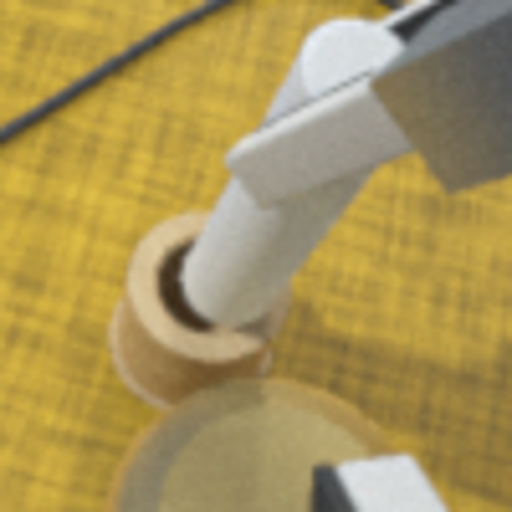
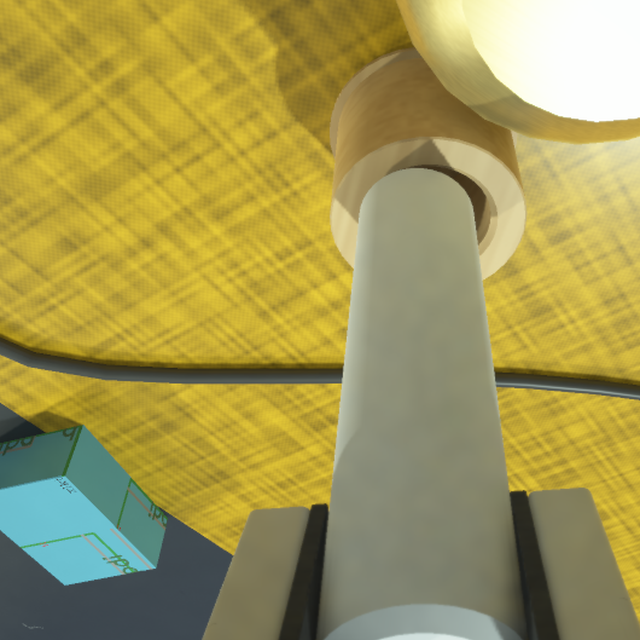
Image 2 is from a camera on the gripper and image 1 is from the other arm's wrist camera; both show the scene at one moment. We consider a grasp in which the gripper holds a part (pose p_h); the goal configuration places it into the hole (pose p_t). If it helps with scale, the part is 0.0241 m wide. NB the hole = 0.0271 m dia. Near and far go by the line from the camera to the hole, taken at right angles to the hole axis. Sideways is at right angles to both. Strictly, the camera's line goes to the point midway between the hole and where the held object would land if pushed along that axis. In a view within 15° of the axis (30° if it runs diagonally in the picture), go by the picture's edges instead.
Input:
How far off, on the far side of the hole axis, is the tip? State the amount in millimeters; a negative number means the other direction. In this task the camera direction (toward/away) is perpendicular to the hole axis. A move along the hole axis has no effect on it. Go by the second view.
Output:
-3
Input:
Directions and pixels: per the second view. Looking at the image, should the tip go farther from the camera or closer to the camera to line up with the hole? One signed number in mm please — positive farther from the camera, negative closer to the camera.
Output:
3
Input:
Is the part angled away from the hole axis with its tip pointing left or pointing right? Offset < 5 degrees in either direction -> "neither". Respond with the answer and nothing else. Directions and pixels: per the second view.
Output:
neither
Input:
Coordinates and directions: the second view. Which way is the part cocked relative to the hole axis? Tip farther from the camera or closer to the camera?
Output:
Farther
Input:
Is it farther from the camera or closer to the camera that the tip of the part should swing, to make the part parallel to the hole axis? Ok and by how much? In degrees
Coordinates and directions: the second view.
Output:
Closer, 7 degrees
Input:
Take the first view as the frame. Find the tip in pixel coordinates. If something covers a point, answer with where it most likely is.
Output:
(227, 283)
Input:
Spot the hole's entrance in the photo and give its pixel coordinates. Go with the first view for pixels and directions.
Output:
(210, 283)
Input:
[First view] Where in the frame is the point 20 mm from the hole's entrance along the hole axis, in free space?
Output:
(222, 246)
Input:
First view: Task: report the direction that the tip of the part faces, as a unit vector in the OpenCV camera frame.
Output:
[-0.07, 0.44, 0.90]
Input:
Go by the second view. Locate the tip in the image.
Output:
(416, 215)
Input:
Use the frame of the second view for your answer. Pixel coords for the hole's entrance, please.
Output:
(428, 223)
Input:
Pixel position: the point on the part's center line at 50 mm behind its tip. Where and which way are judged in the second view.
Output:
(418, 371)
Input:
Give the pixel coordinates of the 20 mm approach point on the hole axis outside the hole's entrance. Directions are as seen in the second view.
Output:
(432, 284)
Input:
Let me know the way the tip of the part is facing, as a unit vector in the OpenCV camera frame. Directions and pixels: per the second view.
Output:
[-0.01, -0.57, 0.82]
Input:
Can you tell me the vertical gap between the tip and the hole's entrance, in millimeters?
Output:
1 mm
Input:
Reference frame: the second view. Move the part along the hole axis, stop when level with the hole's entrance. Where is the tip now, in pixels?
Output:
(416, 211)
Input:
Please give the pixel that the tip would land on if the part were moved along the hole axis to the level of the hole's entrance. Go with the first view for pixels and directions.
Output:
(226, 286)
